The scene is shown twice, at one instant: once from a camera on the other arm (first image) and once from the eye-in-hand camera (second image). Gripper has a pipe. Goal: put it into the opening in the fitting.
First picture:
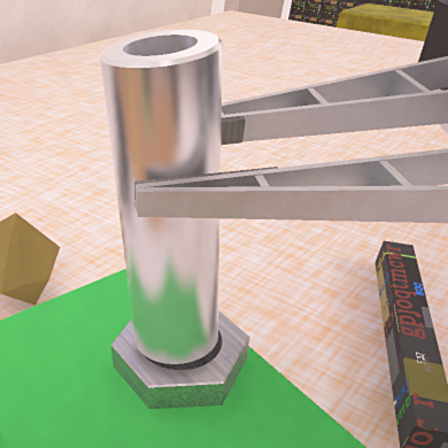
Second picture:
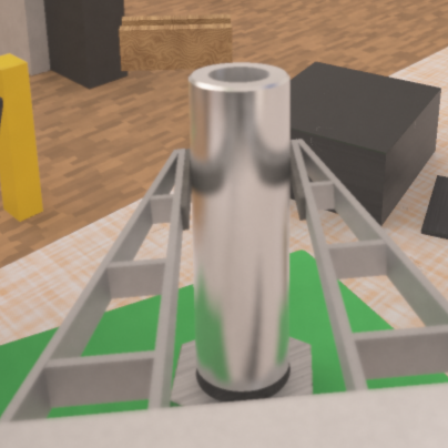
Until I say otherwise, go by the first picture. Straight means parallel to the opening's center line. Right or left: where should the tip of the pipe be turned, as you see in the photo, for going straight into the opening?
left
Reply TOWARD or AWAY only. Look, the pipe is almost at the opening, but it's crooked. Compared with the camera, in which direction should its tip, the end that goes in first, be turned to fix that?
AWAY
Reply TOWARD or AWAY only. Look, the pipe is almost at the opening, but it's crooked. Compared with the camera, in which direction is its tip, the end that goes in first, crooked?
TOWARD
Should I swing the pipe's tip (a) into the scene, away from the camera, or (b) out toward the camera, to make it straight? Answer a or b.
a
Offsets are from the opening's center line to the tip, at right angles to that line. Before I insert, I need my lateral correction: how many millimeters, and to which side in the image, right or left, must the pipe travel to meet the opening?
1.2 mm, right
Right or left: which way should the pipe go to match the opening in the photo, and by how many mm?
Right, 1.2 mm
